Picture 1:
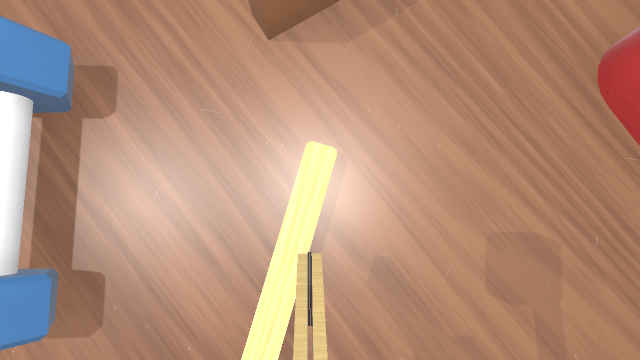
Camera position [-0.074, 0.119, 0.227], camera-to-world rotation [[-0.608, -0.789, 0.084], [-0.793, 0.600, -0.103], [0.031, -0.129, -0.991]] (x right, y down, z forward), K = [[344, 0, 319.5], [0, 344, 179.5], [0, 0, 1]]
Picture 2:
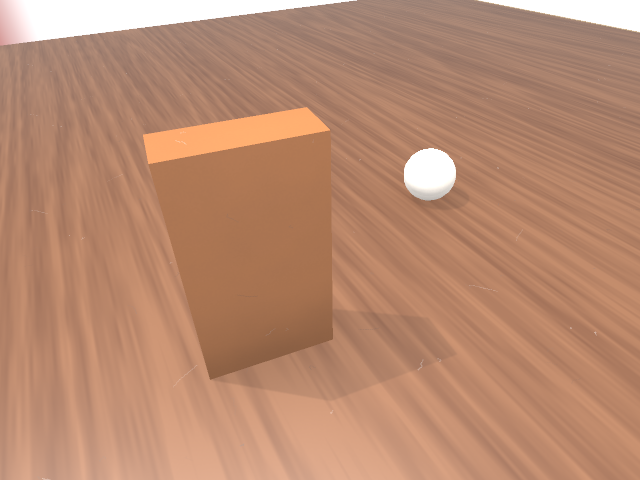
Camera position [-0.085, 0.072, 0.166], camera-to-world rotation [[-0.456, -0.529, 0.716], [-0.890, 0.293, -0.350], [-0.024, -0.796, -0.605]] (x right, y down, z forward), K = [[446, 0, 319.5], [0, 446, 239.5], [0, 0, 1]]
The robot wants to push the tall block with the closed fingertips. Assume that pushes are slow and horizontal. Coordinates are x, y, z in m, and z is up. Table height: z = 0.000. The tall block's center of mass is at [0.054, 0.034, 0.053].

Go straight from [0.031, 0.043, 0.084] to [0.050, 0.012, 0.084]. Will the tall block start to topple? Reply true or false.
true
